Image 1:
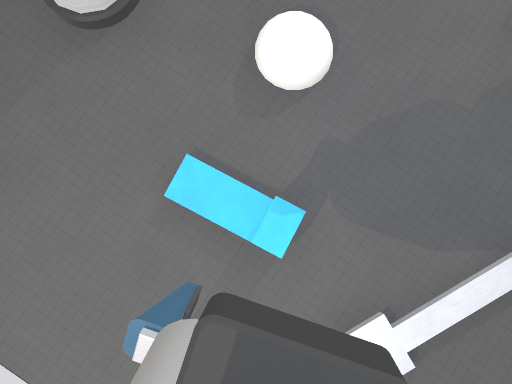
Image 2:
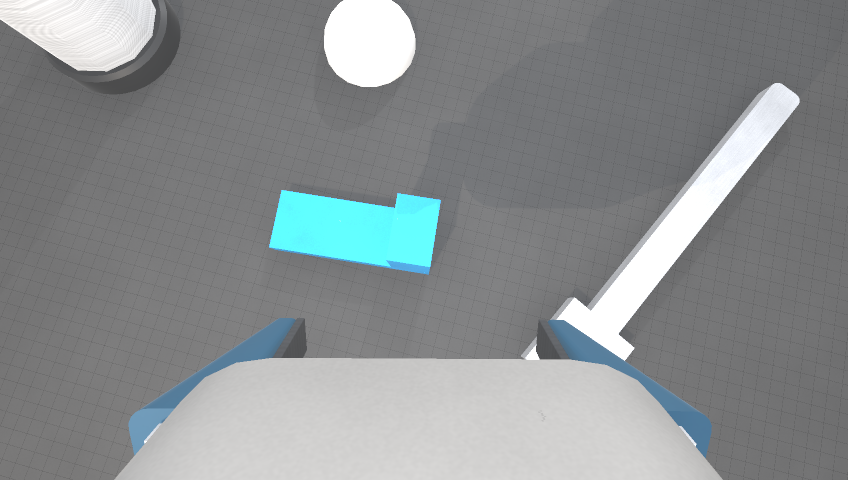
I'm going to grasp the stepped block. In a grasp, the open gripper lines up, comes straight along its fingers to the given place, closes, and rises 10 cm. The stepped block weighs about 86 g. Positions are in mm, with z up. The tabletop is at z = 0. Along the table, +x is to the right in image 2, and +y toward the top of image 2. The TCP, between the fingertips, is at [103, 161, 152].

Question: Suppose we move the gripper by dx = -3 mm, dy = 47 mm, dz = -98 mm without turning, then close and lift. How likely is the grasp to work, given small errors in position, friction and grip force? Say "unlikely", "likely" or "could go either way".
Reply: could go either way

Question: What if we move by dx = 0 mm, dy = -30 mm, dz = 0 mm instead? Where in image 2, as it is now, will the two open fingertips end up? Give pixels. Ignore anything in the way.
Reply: [302, 431] and [540, 432]

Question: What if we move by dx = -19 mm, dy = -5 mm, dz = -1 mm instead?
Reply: [247, 350] and [478, 351]

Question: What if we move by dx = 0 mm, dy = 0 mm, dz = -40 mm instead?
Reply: [331, 329] and [511, 330]

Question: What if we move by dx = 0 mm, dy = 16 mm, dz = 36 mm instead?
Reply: [271, 276] and [571, 278]

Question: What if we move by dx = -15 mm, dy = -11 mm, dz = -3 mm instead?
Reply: [259, 366] and [488, 367]

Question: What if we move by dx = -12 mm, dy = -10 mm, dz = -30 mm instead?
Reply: [293, 354] and [486, 355]

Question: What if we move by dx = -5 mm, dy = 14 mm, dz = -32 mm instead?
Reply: [316, 293] and [502, 295]

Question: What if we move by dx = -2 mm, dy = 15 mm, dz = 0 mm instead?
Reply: [300, 288] and [527, 289]
